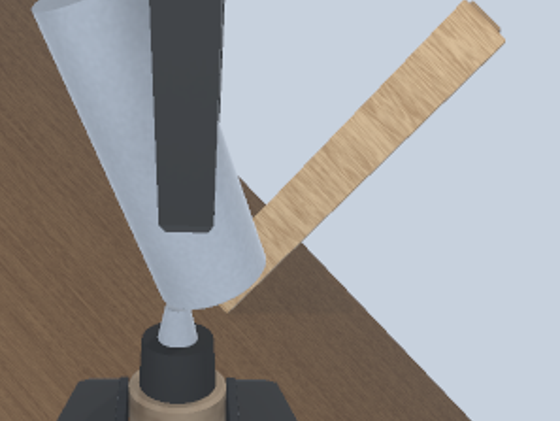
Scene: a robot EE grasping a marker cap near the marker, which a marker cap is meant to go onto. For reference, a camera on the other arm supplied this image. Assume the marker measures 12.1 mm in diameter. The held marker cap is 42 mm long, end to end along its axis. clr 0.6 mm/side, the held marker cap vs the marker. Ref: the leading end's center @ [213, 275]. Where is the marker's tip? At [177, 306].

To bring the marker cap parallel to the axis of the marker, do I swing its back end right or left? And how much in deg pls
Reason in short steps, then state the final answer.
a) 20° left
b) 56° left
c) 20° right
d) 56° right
Leading end at [213, 275]
30 mm back along its center line: [134, 78]
If it were straight, that would be at [219, 55]
The difference has a component of 84.7 px left
At about 8.14 px/mm, that's 84.7 / 8.14 = 10.4 mm
Its back end leans asin(10.4 / 30) = 20° that way, so its leading end points right
So: c

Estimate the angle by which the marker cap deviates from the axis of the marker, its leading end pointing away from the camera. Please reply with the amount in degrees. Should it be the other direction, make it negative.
7

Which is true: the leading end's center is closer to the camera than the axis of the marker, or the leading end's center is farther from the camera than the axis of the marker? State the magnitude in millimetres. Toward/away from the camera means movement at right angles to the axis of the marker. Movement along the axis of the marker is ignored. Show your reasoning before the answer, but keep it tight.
Leading end at [213, 275], marker at [177, 306]
Gap along the axis ≈ 5.6 mm
Pushed straight on, it lands at [212, 310]
Its miss has a component of 3.9 px closer to the camera
Scale that way ≈ 3.13 px/mm
Offset = 3.9 / 3.13 = 1.2 mm
So: closer, 1.2 mm

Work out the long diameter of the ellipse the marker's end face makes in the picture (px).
24 px

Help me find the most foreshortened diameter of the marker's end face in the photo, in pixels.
11 px

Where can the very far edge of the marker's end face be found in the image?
[178, 300]

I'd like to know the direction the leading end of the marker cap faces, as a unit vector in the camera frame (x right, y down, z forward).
[0.35, 0.75, 0.56]

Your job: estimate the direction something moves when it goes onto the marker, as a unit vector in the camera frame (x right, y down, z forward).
[0.00, 0.87, 0.50]

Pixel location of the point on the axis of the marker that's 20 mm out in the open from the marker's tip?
[178, 175]
